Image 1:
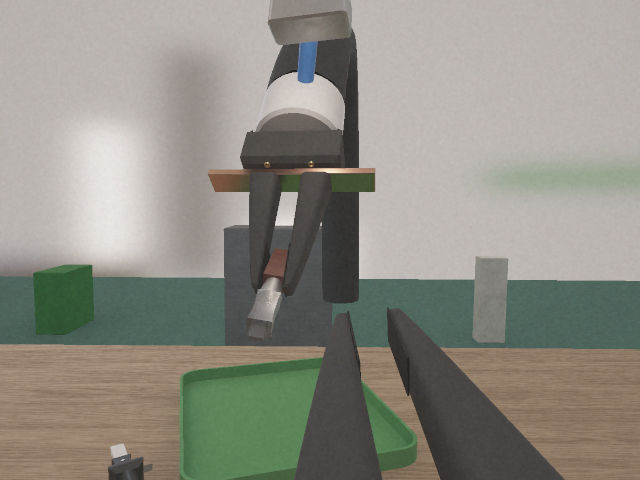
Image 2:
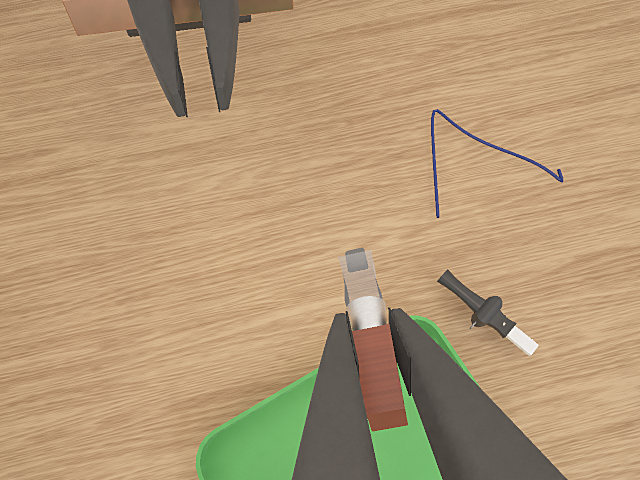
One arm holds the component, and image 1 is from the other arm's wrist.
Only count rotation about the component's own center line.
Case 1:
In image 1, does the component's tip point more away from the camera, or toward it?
toward
